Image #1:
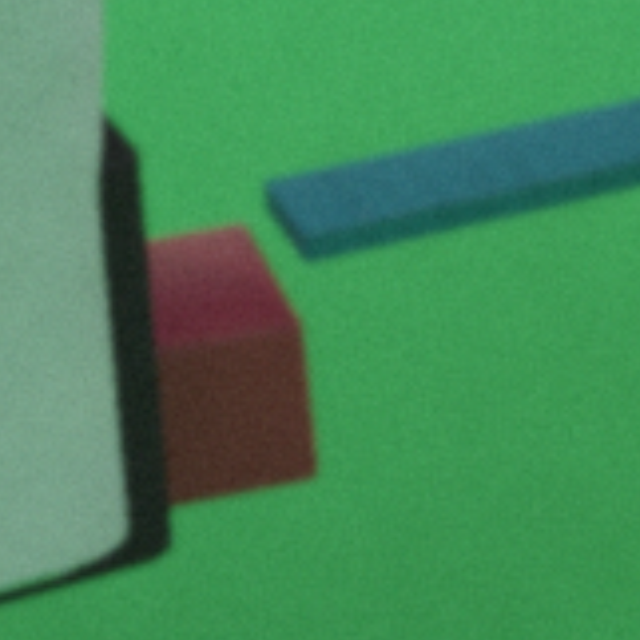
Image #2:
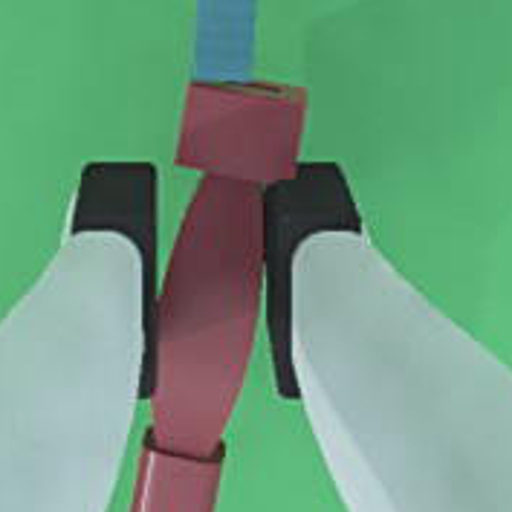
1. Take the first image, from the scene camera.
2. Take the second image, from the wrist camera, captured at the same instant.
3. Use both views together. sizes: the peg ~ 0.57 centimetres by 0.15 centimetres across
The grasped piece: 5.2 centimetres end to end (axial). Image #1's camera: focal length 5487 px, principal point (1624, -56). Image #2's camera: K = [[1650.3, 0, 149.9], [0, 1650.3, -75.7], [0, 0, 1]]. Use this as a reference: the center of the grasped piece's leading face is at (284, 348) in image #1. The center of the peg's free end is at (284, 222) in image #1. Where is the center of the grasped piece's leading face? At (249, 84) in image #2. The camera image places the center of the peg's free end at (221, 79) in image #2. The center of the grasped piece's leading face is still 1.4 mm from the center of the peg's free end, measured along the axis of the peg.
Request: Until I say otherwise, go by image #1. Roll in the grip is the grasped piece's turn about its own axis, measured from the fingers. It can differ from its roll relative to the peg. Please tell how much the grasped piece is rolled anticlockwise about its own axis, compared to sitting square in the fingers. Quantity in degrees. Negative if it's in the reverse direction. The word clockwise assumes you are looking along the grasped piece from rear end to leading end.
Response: 6

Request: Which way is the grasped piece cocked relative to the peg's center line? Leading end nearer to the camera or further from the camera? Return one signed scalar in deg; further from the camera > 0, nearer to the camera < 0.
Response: -6

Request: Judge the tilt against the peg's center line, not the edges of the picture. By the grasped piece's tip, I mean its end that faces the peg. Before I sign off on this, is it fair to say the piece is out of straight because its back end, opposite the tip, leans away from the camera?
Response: Yes

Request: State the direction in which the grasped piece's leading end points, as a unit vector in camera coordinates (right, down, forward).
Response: [0.91, -0.16, 0.38]

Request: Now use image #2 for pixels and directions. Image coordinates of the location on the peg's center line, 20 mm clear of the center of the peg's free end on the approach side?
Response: (209, 279)

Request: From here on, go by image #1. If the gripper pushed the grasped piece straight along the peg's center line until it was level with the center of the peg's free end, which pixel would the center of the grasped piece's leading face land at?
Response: (314, 341)

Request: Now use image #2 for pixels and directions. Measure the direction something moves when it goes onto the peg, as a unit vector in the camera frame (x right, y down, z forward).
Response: [0.06, -0.99, -0.12]

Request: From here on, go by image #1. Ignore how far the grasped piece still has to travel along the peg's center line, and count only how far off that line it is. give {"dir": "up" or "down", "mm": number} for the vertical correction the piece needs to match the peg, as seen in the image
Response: {"dir": "up", "mm": 5.3}

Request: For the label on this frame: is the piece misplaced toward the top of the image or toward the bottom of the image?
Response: Bottom

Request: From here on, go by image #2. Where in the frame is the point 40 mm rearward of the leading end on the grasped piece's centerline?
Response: (181, 461)

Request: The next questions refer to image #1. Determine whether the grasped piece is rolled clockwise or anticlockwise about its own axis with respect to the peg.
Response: anticlockwise

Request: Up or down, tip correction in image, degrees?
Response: Up 3°

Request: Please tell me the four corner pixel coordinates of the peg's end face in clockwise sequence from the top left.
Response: (262, 179), (305, 235), (307, 266), (265, 209)

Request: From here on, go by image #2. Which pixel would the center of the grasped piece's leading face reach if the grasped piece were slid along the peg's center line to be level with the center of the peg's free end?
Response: (250, 71)

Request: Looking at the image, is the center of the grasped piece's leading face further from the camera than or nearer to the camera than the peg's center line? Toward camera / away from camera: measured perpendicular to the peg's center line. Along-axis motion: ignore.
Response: further

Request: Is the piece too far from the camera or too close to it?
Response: Too far from the camera, by 4.6 mm.
